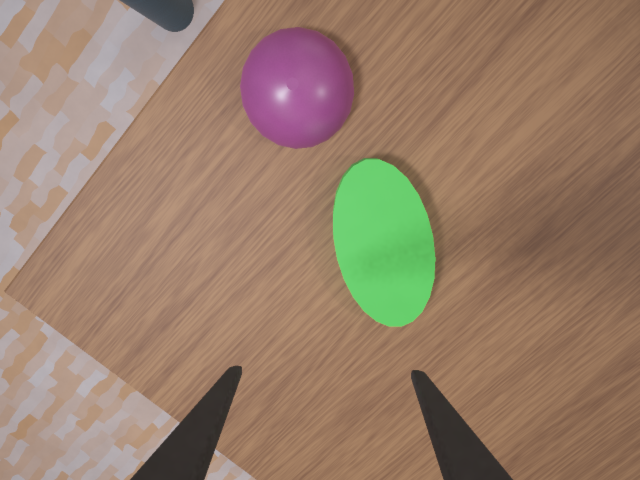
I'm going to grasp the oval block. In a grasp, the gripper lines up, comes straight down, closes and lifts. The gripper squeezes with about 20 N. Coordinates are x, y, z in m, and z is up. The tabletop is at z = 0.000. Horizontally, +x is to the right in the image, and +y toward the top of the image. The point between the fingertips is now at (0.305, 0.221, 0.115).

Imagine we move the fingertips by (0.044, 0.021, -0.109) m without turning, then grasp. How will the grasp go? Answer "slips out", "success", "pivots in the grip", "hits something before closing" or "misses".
hits something before closing
